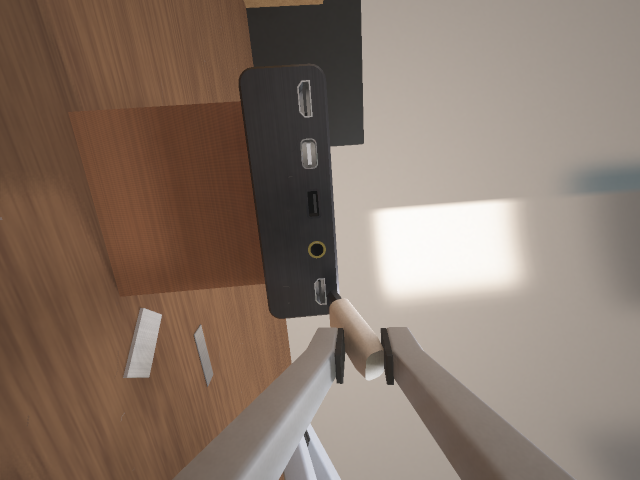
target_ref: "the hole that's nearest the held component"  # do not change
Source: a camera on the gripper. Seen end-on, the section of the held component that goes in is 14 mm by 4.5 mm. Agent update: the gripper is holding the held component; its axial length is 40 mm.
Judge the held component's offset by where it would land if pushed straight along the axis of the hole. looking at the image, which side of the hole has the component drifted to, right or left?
right

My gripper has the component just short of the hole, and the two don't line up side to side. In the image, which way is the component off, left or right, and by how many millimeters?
Right, 4.8 mm

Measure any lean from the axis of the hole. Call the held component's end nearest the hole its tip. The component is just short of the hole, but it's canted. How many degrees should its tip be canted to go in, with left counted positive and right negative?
-18°

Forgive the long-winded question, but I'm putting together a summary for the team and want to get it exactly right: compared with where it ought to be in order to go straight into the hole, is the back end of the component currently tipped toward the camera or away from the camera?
Away
